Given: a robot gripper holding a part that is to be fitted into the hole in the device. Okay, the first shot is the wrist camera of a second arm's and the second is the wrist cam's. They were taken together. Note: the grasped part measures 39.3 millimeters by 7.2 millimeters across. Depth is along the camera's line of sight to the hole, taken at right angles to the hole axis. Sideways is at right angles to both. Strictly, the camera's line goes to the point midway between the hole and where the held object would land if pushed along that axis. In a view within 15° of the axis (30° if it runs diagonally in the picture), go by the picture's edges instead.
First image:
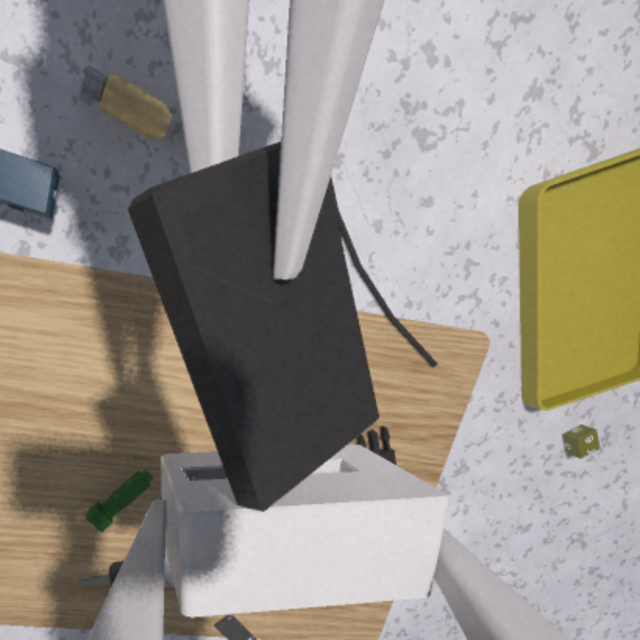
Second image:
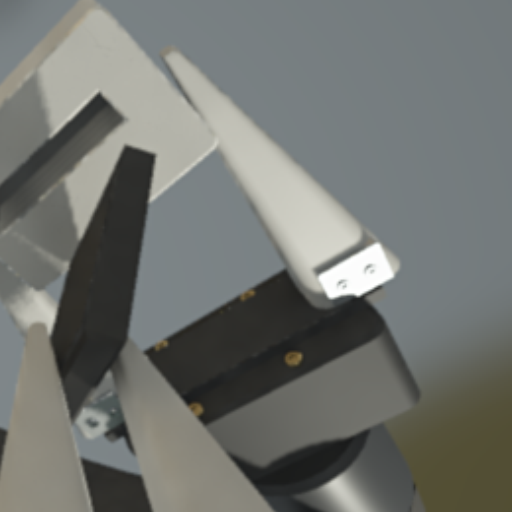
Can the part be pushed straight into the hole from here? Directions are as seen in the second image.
No. Tilt the part's tail end 17° right and 12° toward the camera, pivoting on its leading end. Roll it 30° clockwise, as seen from its tail end. Move the part 1.2 cm left and 1.3 cm toward the camera. Then guide it straight in.
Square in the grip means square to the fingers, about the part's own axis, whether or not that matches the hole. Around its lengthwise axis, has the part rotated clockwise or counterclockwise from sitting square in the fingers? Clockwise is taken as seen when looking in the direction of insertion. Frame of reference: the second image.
clockwise
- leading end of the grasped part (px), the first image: (313, 463)
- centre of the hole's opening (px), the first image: (269, 469)
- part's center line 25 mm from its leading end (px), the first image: (281, 352)
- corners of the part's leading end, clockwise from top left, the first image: (245, 507), (354, 422), (373, 423), (263, 512)
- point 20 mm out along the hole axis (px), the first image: (273, 388)
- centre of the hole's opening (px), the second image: (45, 169)
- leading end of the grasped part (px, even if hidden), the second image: (108, 213)
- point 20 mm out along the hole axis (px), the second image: (49, 197)
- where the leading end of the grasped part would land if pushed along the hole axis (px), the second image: (105, 204)
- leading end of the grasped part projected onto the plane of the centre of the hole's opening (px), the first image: (310, 492)
